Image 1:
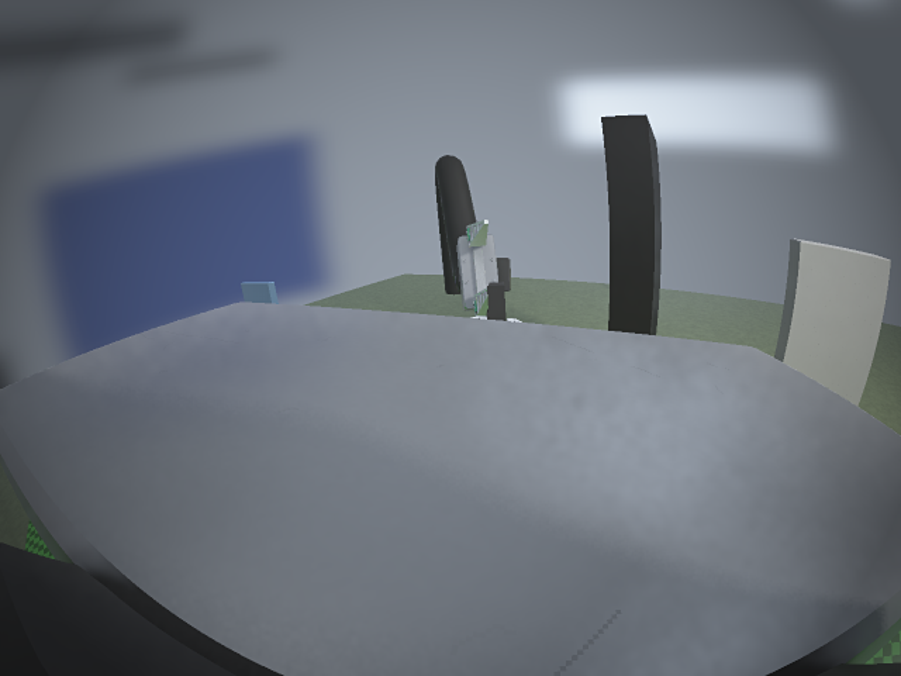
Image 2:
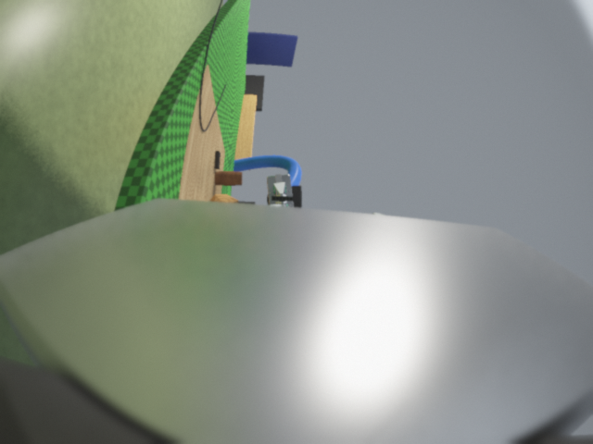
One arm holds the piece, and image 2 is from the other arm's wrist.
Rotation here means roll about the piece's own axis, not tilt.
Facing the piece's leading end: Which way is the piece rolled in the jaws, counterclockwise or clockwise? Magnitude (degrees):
Clockwise, 8°

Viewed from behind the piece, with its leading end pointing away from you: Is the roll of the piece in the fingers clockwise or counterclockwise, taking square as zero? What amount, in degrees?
Counterclockwise, 8°

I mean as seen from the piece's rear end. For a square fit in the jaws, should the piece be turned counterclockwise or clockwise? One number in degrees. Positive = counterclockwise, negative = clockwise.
-8

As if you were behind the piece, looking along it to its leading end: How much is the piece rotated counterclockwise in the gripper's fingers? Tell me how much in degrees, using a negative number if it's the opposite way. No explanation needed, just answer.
+8

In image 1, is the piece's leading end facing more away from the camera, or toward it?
Away
